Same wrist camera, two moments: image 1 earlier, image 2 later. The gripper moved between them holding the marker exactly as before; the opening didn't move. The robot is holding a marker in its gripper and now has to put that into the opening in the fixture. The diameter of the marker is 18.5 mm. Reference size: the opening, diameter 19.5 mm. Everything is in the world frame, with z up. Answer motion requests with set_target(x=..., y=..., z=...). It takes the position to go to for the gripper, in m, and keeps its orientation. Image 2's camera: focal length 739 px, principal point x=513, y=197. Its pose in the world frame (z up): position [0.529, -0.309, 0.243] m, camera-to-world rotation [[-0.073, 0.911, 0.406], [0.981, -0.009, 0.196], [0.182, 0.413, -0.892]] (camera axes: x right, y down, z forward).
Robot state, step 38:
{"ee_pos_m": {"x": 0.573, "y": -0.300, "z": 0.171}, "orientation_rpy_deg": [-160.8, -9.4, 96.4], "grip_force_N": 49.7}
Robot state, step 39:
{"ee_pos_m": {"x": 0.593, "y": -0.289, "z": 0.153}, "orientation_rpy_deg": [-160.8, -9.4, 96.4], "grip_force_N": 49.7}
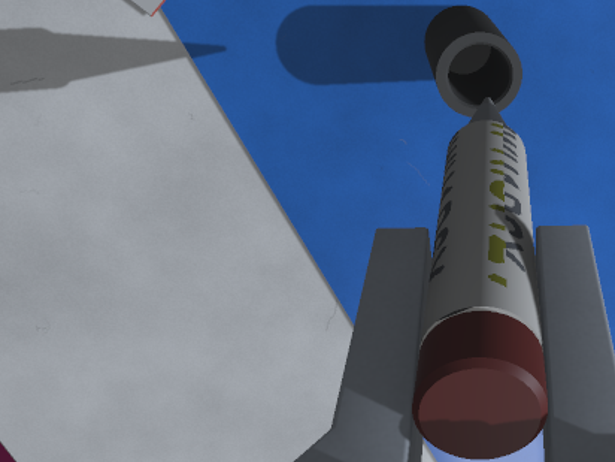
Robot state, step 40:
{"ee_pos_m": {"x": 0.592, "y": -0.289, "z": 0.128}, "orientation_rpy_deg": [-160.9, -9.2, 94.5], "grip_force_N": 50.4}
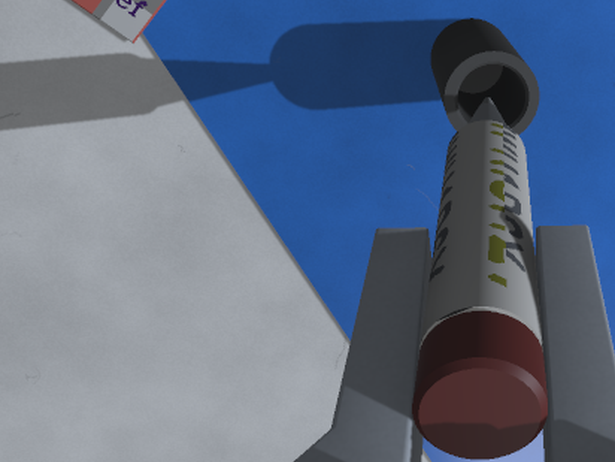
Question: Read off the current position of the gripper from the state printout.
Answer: {"x": 0.592, "y": -0.289, "z": 0.128}

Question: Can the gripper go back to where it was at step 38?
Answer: set_target(x=0.573, y=-0.300, z=0.171)

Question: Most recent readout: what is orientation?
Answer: [-160.9, -9.2, 94.5]
